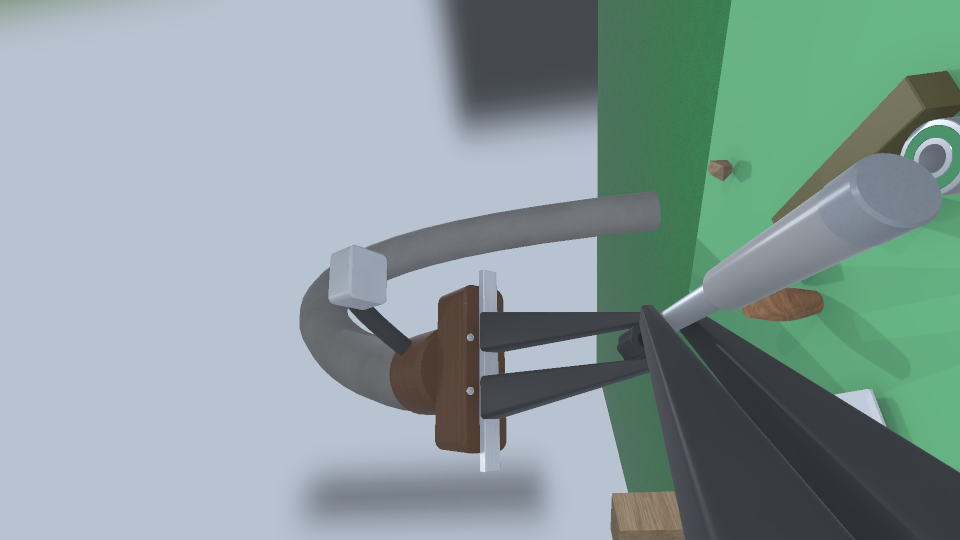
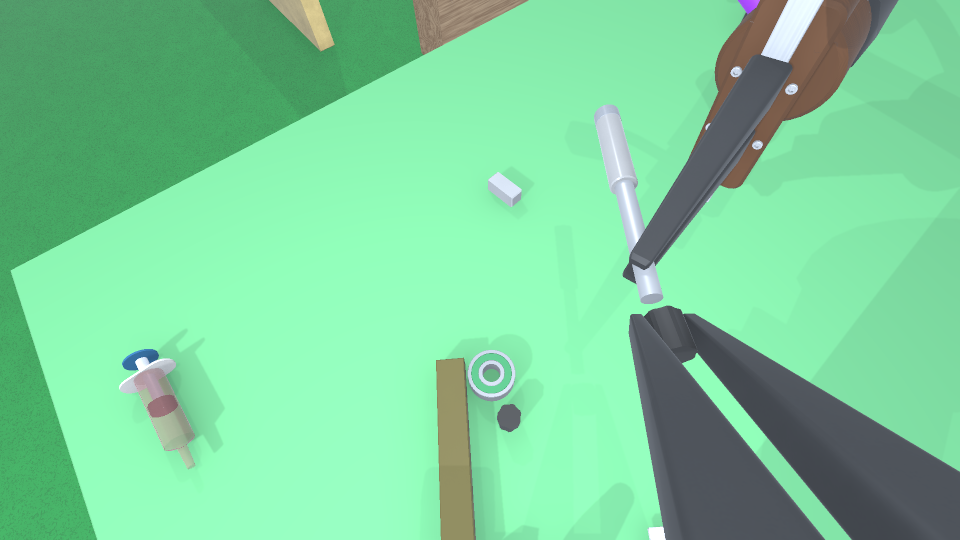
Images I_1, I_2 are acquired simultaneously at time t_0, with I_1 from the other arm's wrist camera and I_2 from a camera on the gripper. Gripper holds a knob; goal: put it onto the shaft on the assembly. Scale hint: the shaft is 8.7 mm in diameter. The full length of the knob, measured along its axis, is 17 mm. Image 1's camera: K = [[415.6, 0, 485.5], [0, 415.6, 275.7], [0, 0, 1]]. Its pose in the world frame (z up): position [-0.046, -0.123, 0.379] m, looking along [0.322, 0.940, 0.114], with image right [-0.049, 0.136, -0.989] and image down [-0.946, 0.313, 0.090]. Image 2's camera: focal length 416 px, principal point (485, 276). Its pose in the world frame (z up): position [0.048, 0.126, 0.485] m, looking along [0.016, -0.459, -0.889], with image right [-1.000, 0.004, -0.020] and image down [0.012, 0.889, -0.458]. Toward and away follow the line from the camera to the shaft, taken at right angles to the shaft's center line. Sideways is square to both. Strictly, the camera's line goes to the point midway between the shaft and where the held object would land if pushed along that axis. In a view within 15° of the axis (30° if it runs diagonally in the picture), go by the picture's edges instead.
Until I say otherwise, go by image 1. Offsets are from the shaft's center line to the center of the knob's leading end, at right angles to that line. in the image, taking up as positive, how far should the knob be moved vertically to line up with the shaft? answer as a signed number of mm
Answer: +1.8 mm
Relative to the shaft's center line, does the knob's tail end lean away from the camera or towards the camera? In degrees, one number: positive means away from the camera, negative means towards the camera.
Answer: -6.8
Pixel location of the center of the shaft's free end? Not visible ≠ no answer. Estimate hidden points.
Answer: (652, 331)
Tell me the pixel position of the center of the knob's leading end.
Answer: (647, 338)
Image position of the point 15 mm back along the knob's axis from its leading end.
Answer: (634, 346)
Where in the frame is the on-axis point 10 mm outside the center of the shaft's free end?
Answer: (645, 335)
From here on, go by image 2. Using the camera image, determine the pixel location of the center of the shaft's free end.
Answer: (651, 298)
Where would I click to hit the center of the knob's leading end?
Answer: (660, 316)
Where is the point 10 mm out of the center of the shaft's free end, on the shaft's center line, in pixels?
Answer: (657, 321)
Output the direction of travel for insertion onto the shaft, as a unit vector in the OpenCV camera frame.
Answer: [0.00, -0.84, 0.54]
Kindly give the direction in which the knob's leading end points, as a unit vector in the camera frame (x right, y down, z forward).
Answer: [-0.05, -0.78, 0.62]
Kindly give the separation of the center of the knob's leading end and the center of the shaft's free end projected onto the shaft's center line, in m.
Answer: 0.0078 m
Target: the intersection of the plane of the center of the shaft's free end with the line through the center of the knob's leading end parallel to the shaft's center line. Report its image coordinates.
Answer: (656, 299)
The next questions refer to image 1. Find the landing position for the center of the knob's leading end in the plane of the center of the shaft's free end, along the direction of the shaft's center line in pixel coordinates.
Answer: (653, 335)
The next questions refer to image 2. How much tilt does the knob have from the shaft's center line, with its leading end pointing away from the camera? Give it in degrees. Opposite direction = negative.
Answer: +4.5
